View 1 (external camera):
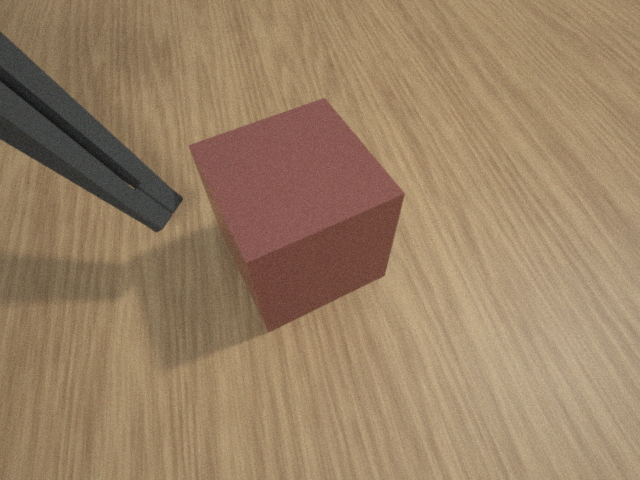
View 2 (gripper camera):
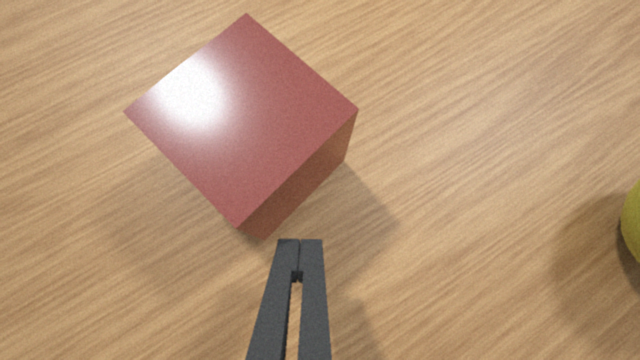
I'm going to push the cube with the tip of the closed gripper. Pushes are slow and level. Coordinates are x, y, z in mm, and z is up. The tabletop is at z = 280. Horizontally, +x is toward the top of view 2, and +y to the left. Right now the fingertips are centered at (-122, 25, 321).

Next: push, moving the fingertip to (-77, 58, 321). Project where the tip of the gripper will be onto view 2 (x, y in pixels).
(229, 141)

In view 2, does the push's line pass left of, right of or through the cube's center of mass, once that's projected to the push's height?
Left of it

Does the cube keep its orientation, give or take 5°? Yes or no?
No

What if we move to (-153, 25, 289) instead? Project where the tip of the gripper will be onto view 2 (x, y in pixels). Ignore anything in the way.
(302, 312)

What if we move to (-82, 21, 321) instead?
(310, 152)

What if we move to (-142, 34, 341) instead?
(269, 303)

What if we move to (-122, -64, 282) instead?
(469, 248)

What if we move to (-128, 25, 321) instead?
(300, 259)

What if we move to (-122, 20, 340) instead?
(312, 242)
